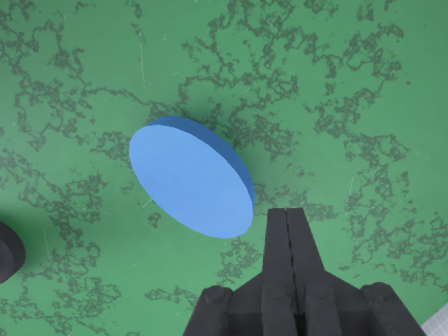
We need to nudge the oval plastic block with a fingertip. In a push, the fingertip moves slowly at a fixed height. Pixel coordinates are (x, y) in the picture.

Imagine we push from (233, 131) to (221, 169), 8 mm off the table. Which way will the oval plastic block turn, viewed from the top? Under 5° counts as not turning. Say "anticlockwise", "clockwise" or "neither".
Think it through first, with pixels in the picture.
In the picture, it goes mostly down.
The center of mass is at (198, 177). Projected to the push's height, it's at (201, 172).
The push's line passes right of the center of mass.
Pushing down, right of the center of mass, turns it clockwise.
Answer: clockwise
